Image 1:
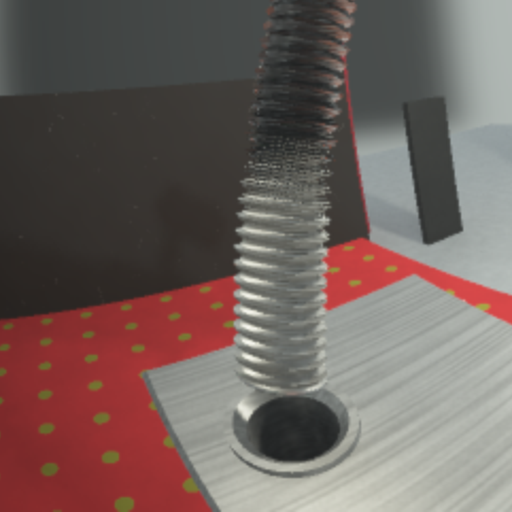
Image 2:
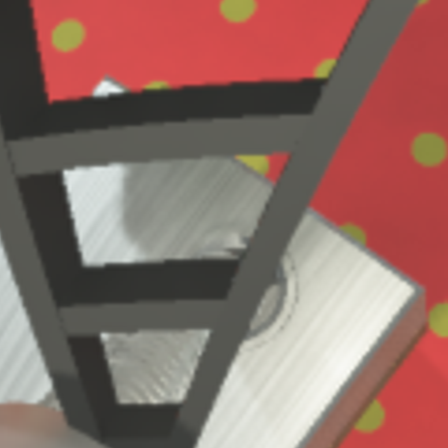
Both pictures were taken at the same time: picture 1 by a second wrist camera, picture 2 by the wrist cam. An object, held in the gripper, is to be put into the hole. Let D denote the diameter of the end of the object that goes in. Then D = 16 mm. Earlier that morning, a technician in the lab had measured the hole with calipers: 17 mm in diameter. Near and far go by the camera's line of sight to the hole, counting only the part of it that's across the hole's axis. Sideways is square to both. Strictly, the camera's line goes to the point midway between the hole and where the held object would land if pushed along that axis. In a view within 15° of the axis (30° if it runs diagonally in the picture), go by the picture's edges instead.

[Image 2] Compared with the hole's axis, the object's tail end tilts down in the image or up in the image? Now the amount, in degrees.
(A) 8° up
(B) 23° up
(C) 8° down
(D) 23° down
D
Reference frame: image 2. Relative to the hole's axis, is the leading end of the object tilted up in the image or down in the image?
Up
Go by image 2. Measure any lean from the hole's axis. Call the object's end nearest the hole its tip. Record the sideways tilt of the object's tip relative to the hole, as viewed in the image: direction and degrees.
Right, 2°
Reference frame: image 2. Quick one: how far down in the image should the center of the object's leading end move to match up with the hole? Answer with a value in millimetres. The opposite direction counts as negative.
-1.7
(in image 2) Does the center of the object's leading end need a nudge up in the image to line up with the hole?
Yes
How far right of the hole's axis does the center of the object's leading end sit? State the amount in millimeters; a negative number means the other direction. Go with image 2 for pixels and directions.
0.0
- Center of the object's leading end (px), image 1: (281, 378)
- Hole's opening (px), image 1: (289, 420)
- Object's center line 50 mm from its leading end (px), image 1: (297, 89)
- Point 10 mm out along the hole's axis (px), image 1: (275, 381)
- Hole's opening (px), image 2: (232, 289)
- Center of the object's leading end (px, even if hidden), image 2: (221, 292)
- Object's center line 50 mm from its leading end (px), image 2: (127, 399)
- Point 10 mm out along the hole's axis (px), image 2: (220, 282)
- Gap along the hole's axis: 9.1 mm
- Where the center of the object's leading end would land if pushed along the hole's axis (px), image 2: (232, 298)
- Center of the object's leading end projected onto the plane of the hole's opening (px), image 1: (293, 413)
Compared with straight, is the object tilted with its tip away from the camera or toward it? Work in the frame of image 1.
It's tilted with its tip toward the camera.
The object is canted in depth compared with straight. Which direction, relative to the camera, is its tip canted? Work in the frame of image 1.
Toward the camera
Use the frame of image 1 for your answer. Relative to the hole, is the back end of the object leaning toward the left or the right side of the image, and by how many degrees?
Toward the right side, 15 degrees
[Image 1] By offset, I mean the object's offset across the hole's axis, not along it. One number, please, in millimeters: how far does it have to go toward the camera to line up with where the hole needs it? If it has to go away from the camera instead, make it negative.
+1.4 mm
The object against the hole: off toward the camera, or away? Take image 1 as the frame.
away
